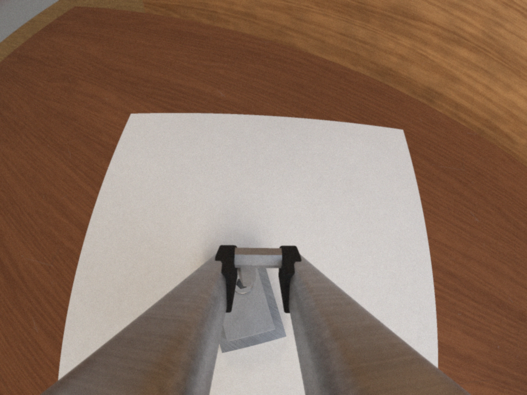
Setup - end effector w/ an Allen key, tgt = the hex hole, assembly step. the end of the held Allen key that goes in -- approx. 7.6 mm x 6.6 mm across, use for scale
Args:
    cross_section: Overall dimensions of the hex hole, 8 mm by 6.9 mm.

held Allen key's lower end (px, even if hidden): [247, 280]
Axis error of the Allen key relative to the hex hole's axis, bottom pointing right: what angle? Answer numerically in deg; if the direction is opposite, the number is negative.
-1
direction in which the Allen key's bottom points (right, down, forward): [-0.03, 0.48, 0.87]
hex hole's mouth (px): [242, 283]
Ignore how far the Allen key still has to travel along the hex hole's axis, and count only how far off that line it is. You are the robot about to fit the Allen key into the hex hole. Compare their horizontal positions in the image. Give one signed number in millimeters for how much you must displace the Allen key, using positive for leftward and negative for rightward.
+5.2 mm
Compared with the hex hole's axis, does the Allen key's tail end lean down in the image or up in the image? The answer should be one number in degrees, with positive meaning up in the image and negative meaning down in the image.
0
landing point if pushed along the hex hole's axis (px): [250, 295]
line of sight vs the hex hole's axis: 12 degrees
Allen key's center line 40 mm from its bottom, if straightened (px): [244, 255]
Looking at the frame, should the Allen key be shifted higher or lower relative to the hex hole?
Higher
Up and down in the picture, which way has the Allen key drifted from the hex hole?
Down
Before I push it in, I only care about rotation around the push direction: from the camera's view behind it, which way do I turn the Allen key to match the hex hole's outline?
Counterclockwise
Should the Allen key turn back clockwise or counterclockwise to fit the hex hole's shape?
counterclockwise
